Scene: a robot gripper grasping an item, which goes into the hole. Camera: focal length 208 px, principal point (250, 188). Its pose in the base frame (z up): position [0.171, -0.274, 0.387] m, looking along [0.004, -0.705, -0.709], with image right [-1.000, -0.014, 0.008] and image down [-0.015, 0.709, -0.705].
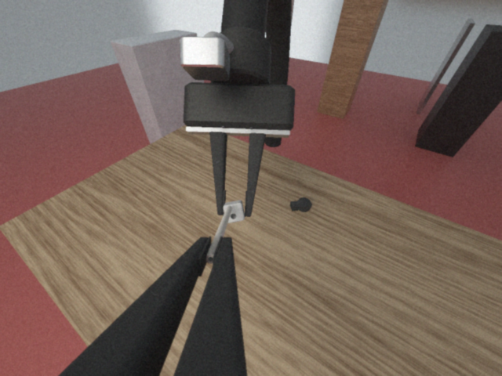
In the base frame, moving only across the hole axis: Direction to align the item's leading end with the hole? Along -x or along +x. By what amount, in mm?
3.8 mm -x
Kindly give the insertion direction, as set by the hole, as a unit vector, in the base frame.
[0.01, -0.82, -0.57]
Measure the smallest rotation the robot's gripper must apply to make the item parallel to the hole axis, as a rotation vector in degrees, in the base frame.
[0, 0, 0]
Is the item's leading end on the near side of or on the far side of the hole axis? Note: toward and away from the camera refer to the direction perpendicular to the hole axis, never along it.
near side
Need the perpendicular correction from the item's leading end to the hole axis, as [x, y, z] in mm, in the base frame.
[-3.8, 6.8, -9.7]
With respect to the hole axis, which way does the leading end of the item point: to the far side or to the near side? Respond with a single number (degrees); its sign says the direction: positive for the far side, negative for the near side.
0.0
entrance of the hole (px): (233, 216)
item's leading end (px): (229, 208)
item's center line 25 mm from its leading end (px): (227, 214)
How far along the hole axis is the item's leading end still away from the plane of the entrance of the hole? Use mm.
Unclear at this size: probably 0 to 21 mm. A closer look would settle it.
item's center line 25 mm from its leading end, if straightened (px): (227, 214)
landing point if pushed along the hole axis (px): (230, 206)
